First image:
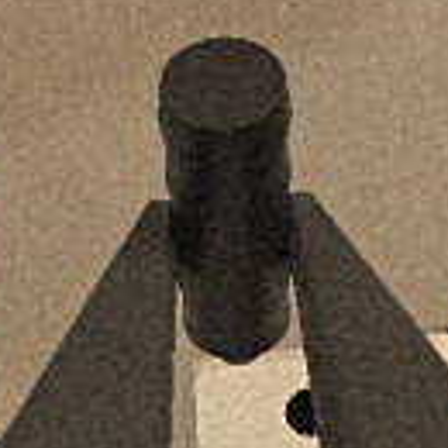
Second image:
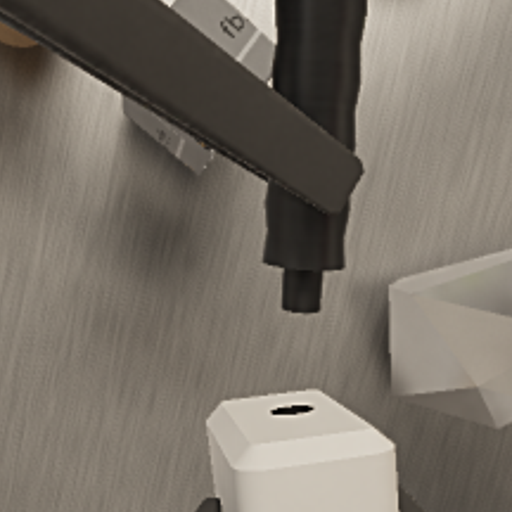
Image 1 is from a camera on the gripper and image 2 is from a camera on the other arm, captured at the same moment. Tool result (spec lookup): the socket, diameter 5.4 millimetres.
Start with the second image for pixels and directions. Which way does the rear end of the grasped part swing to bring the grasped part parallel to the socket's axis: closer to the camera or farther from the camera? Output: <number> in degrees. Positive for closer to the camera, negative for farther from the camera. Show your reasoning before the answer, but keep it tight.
If it were straight, the grasped part would be seen about 85° from end-on
It's seen about 79° from end-on
Its rear end leans 85 - 79 = 6° closer to the camera, so its leading end points farther from the camera
So: -6

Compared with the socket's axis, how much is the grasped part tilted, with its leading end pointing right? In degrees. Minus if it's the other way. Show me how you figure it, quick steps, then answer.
Leading end at x=300, y=309
30 mm back along its center line: x=318, y=41
If it were straight, that would be at x=277, y=46
The difference has a component of 41.1 px right
At about 8.8 px/mm, that's 41.1 / 8.8 = 4.7 mm
Its rear end leans asin(4.7 / 30) = 9° that way, so its leading end points left
So: -9

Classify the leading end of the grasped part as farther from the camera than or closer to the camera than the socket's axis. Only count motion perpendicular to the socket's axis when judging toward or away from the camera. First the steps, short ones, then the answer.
The second image: leading end at x=300, y=309, socket at x=292, y=410
The first image: leading end at x=238, y=344, socket at x=311, y=411
Let g be the gap along the axis, d the offset away from the second image's camera, and s the offset to the right in the second image
s ≈ 2.2 mm
In the second image it looks 12.4 mm out along the axis: 0.98 g + 0.2 d = 12.4
In the first image it looks -4.9 mm across the axis (right is positive): -0.93 d + 0.37 s = -4.9
Solving: g = 11.4 mm, d = 6.1 mm
So: farther

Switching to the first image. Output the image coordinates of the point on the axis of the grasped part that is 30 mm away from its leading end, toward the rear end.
x=226, y=141

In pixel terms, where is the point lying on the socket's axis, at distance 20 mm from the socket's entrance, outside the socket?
x=287, y=332

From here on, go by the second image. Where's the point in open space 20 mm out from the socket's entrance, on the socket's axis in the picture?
x=276, y=240

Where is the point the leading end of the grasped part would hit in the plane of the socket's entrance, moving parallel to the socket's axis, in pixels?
x=308, y=399

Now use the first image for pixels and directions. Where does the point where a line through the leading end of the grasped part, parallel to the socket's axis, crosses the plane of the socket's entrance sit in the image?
x=255, y=388
